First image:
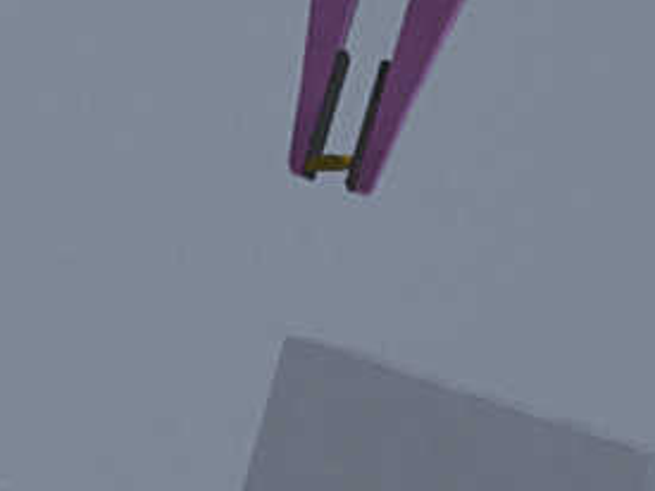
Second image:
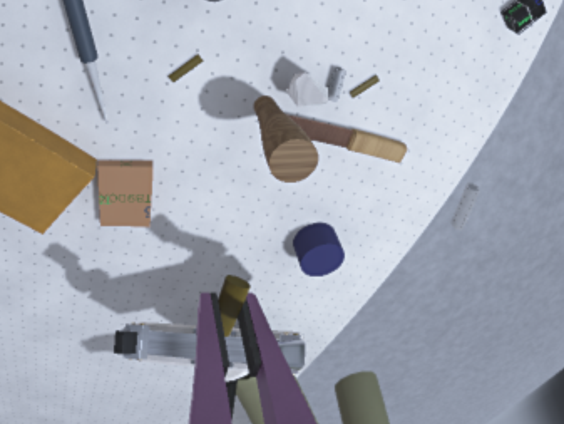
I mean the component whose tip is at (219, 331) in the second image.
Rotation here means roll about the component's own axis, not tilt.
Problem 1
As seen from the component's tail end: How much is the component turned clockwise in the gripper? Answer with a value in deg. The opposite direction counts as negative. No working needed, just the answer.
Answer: 27

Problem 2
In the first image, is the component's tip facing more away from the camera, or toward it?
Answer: toward
